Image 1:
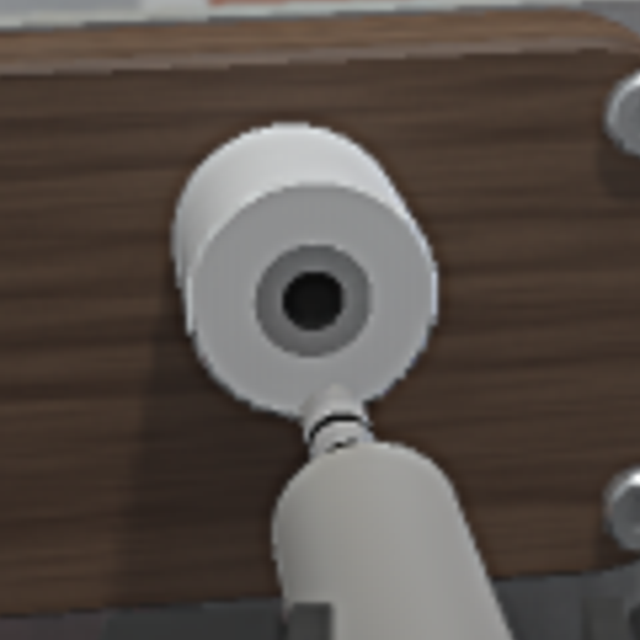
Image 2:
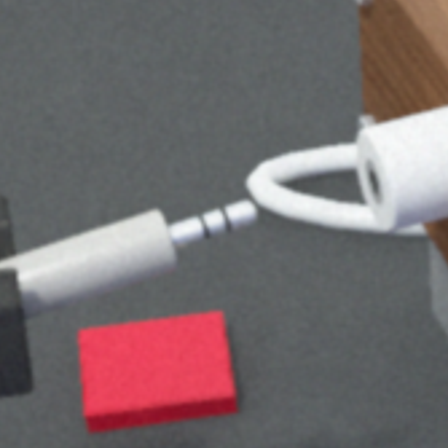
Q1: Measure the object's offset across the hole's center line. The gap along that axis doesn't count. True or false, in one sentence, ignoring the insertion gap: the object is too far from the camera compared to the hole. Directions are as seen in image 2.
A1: True, it is too far from the camera.
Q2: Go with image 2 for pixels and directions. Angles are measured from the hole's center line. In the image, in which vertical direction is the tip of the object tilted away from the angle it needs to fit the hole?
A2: Up
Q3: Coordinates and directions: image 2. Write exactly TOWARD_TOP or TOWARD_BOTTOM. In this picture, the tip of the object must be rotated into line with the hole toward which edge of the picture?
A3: TOWARD_BOTTOM
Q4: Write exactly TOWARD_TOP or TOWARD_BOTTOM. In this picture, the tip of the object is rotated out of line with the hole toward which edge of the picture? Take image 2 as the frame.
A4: TOWARD_TOP
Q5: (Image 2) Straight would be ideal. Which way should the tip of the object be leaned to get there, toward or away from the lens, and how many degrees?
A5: Away from the lens, 3°
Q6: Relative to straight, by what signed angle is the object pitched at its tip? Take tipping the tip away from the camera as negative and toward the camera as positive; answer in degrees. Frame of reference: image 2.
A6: +3°
